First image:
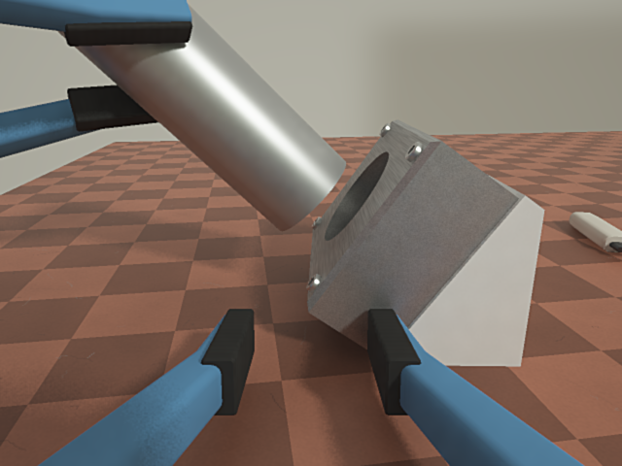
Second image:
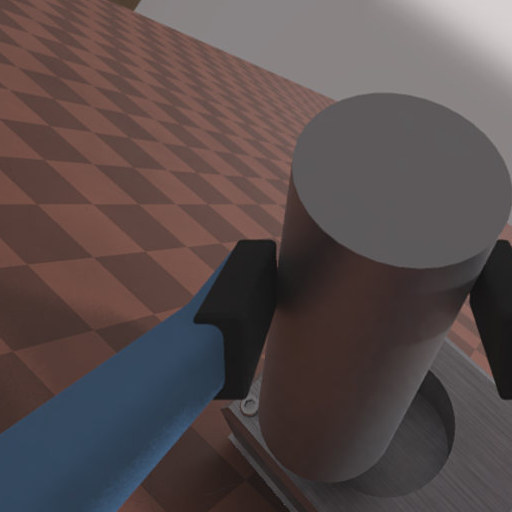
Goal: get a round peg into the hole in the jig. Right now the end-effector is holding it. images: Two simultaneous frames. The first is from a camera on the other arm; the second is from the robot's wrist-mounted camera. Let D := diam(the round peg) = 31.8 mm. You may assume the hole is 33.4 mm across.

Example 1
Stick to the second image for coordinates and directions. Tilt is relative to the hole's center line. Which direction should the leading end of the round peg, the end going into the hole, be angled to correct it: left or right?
right
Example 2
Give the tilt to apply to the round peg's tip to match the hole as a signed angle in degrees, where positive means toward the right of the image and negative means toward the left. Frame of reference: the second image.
+10.2°
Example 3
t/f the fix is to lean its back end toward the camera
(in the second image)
true
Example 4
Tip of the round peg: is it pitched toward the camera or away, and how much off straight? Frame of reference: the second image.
Toward, 3.4°
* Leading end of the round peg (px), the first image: (311, 195)
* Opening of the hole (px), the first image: (355, 196)
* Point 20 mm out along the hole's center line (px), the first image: (302, 159)
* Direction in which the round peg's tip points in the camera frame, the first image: [0.71, 0.65, 0.27]
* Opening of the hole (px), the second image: (385, 420)
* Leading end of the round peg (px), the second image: (327, 408)
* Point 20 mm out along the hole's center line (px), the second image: (387, 392)
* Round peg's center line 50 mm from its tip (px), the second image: (363, 298)
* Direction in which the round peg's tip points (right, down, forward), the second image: [-0.17, 0.68, 0.71]
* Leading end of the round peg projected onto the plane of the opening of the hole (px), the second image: (330, 422)
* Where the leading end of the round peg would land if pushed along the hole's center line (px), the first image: (336, 212)
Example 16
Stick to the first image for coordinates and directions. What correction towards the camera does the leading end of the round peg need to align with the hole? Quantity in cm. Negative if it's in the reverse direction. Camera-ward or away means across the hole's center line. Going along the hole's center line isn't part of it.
1.10
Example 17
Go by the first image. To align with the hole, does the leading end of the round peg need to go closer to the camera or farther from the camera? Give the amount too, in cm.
Closer, 1.10 cm
